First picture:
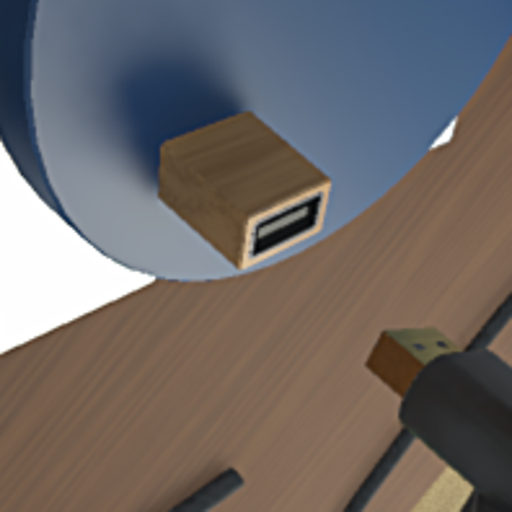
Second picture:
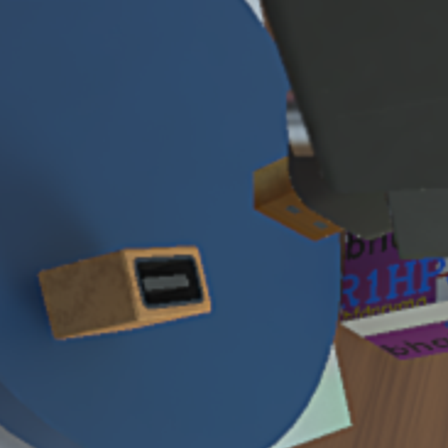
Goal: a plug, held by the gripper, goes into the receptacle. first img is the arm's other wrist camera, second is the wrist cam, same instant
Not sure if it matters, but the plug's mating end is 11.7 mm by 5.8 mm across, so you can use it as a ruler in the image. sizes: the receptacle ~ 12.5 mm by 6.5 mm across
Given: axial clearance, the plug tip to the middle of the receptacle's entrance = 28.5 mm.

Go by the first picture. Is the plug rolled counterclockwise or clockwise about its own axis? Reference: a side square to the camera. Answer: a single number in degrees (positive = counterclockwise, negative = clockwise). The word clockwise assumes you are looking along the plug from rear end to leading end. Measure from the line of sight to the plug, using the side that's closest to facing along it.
25.3

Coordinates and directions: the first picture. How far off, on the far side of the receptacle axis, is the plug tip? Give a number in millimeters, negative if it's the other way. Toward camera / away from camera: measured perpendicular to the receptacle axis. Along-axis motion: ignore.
-8.5

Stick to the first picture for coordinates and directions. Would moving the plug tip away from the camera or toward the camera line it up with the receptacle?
Away

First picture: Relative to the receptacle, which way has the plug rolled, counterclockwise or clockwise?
Clockwise

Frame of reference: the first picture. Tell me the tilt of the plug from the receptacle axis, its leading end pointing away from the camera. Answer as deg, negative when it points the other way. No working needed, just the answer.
6.9

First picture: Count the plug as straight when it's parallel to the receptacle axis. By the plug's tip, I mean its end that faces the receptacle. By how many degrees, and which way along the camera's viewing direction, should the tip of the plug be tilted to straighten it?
6.9° toward the camera
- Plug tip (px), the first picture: (399, 345)
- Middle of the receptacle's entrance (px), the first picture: (286, 225)
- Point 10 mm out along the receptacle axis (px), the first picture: (334, 267)
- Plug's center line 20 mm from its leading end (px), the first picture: (507, 437)
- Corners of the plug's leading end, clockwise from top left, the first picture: (381, 329), (434, 325), (416, 360), (362, 365)
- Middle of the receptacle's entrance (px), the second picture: (170, 281)
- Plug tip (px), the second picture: (284, 207)
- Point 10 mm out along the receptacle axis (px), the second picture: (220, 268)
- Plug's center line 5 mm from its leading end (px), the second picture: (312, 196)
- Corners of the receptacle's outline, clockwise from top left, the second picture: (135, 262), (192, 258), (202, 299), (145, 305)
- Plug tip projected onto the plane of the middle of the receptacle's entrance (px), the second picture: (127, 249)
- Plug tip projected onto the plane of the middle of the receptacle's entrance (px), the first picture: (252, 216)
